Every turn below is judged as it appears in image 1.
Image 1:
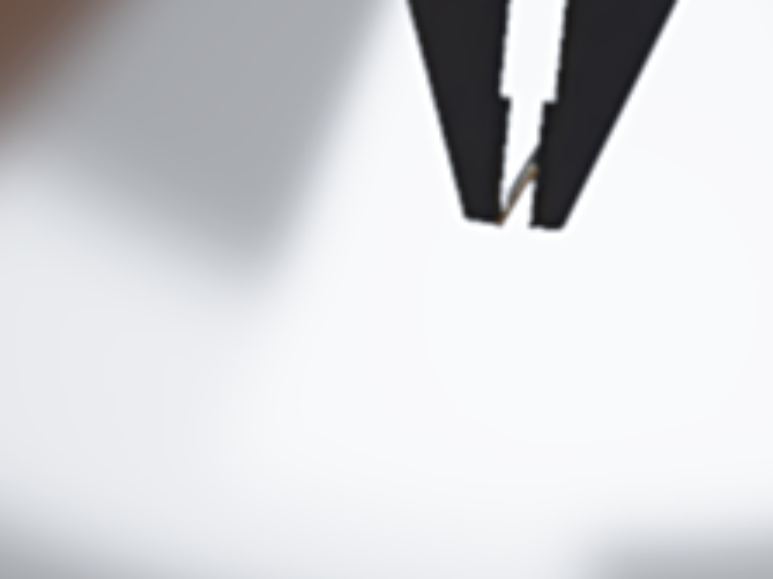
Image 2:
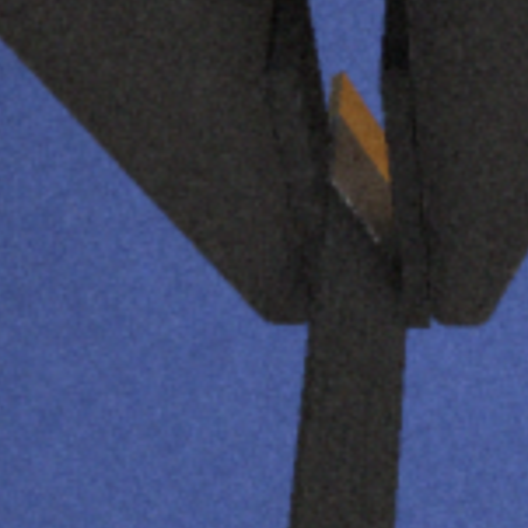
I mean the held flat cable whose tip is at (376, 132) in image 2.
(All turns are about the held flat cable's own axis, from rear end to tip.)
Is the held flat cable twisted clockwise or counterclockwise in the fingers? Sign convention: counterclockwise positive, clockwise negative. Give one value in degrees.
-25
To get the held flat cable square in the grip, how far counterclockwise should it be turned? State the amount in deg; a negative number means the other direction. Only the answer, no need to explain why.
+25
